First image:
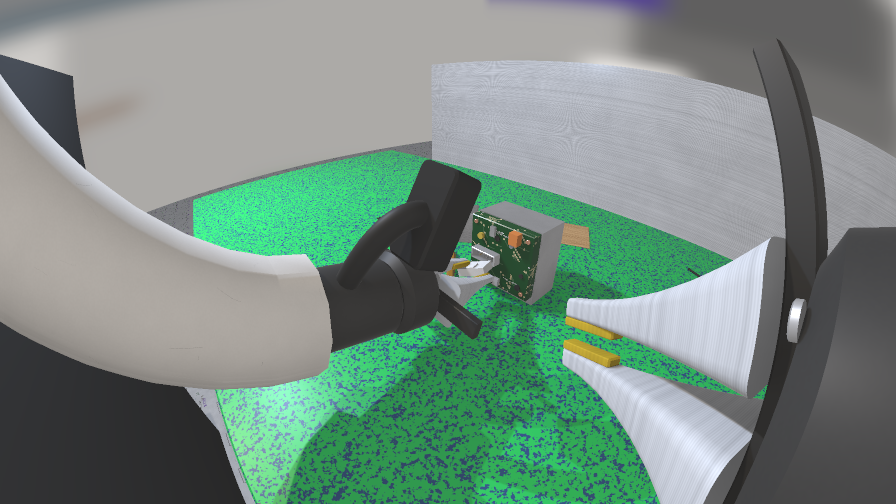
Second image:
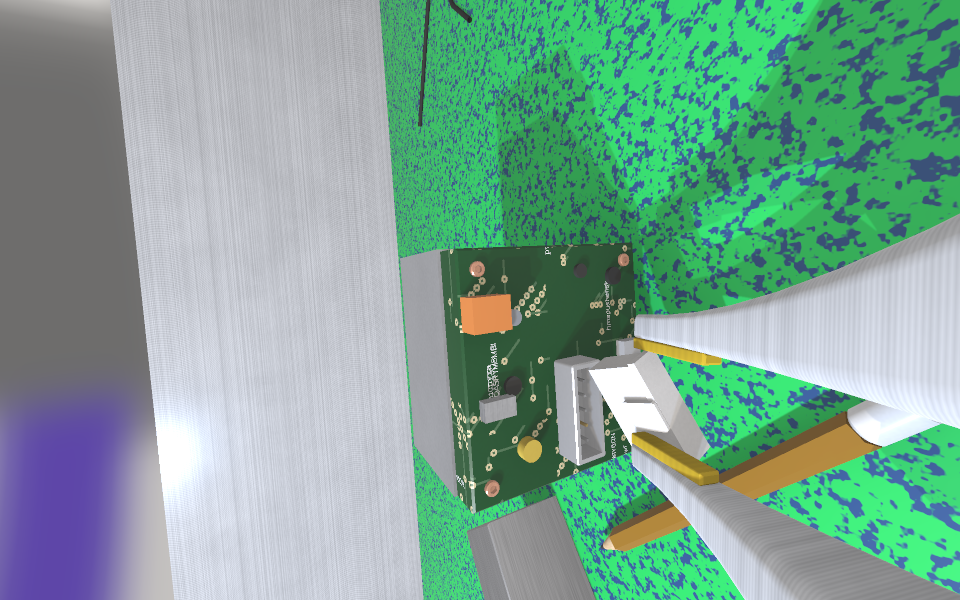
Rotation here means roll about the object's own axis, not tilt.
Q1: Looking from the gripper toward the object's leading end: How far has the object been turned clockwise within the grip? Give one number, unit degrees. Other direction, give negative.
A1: -27

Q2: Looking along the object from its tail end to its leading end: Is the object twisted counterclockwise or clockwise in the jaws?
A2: Counterclockwise
